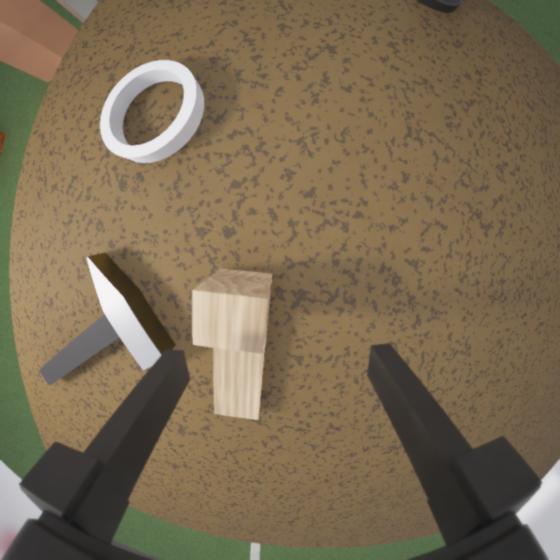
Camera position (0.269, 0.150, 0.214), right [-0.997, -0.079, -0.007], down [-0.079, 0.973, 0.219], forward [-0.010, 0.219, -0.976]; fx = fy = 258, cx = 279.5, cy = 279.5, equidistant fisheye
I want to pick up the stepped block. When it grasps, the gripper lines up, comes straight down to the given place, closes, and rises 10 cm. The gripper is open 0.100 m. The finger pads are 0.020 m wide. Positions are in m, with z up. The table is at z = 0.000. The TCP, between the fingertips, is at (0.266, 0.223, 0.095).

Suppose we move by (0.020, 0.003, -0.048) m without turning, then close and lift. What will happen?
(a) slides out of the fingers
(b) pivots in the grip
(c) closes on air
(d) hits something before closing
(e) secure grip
e

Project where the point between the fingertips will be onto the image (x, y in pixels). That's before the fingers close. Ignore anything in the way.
(249, 330)

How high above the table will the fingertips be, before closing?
0.047 m
